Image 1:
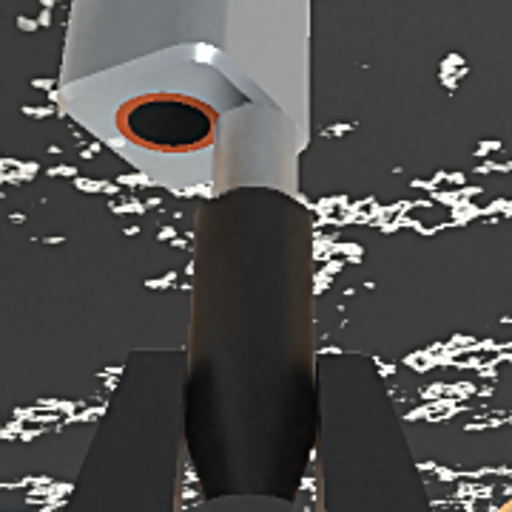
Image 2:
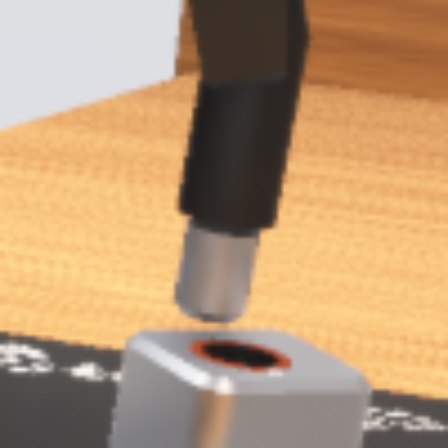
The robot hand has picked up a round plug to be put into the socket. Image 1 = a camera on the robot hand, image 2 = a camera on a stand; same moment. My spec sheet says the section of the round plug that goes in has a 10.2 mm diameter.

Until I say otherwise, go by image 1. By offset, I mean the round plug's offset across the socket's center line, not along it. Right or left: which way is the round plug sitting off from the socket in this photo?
right
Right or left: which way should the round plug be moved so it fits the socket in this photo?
left
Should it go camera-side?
No.
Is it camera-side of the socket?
Yes.
